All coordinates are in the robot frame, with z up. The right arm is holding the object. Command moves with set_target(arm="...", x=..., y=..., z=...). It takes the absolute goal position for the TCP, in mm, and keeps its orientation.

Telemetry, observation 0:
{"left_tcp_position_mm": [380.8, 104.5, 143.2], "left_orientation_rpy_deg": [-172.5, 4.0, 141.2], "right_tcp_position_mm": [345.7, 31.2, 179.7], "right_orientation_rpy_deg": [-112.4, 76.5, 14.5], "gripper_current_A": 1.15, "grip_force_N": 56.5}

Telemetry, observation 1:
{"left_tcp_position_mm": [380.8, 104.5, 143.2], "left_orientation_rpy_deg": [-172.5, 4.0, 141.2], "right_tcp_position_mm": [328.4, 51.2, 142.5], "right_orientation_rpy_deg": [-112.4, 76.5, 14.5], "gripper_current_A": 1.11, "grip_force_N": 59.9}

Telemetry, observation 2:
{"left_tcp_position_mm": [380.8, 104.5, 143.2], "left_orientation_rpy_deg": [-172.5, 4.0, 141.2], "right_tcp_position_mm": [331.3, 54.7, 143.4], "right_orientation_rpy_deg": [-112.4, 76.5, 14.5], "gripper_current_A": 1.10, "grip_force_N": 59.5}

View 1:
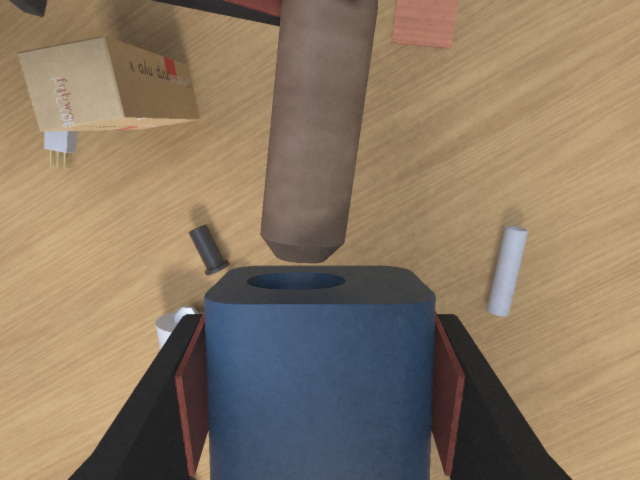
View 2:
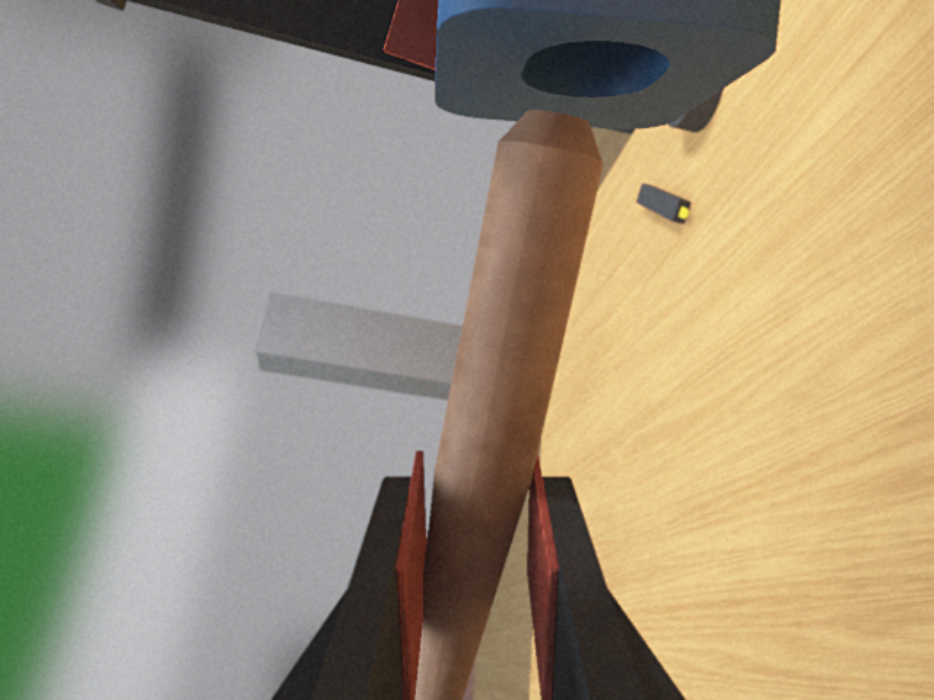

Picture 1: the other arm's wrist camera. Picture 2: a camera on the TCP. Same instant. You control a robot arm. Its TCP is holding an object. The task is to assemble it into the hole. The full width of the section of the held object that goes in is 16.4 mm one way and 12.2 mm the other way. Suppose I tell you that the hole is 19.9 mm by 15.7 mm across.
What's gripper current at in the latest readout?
1.10 A

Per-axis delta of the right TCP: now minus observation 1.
[2.9, 3.5, 0.9]

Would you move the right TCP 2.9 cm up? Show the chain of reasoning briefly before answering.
Now at [331.3, 54.7, 143.4]
Move by [0.0, 0.0, 29.0]
x: 331.3 + 0.0 = 331.3
y: 54.7 + 0.0 = 54.7
z: 143.4 + 29.0 = 172.4
Answer: set_target(arm="right", x=331.3, y=54.7, z=172.4)
